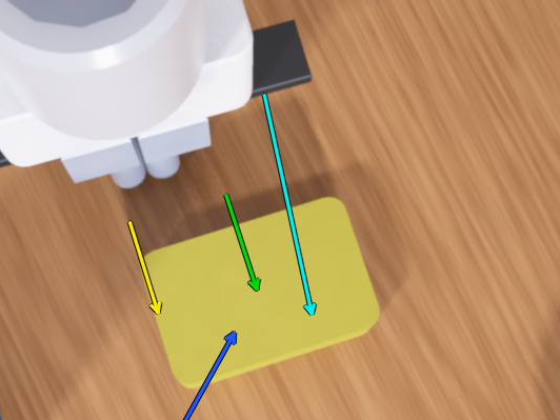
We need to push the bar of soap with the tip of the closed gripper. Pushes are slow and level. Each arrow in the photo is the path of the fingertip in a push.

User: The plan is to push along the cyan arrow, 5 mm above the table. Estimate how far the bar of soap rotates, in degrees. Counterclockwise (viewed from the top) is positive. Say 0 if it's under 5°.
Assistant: -40
